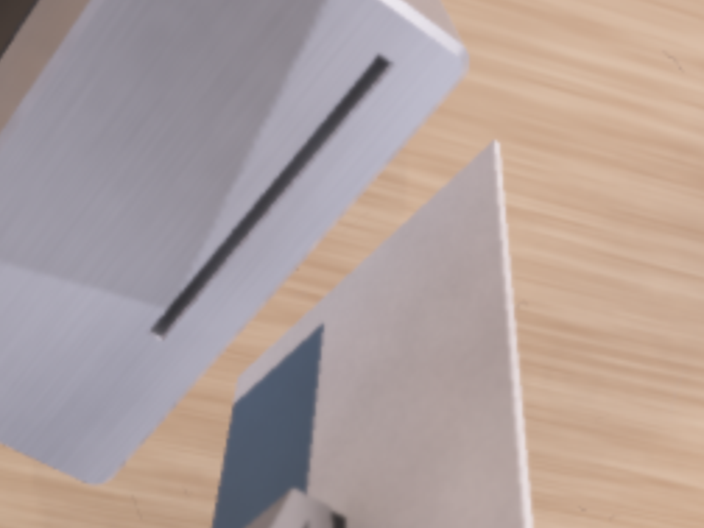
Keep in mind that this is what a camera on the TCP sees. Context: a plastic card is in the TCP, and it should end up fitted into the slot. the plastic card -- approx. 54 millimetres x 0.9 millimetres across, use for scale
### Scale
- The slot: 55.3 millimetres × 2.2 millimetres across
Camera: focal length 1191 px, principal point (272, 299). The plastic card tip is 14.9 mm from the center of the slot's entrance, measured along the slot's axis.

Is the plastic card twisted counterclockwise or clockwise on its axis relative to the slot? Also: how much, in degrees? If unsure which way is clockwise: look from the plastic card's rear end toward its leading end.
0 degrees

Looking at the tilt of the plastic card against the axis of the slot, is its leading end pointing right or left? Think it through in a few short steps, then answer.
Leading end at (356, 270)
30 mm back along its center line: (344, 431)
If it were straight, that would be at (390, 414)
The difference has a component of 47.8 px left
At about 8.69 px/mm, that's 47.8 / 8.69 = 5.5 mm
Its rear end leans asin(5.5 / 30) = 11° that way, so its leading end points right
Final answer: Right

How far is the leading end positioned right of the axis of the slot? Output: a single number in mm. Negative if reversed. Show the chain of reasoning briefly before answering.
Leading end at (356, 270), slot at (262, 207)
Gap along the axis ≈ 14.9 mm
Pushed straight in, it lands at (343, 213)
Its miss has a component of 78.1 px right
Scale that way ≈ 6.91 px/mm
Offset = 78.1 / 6.91 = 11.3 mm
Final answer: 11.3

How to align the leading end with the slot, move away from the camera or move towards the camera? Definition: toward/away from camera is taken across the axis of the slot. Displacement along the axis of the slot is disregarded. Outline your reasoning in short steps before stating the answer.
Leading end at (356, 270), slot at (262, 207)
Gap along the axis ≈ 14.9 mm
Pushed straight in, it lands at (343, 213)
Its miss has a component of 21.1 px away from the camera
Scale that way ≈ 5.93 px/mm
Offset = 21.1 / 5.93 = 3.6 mm
Final answer: Towards

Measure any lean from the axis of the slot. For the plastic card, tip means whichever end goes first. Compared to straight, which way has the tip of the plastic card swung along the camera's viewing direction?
Toward the camera

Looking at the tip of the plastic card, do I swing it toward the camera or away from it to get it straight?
Away
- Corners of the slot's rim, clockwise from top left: (377, 57), (389, 66), (162, 337), (150, 331)
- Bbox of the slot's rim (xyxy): [150, 57, 389, 337]
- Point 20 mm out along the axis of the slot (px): (272, 285)
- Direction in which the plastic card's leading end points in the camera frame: [0.10, -0.64, 0.76]
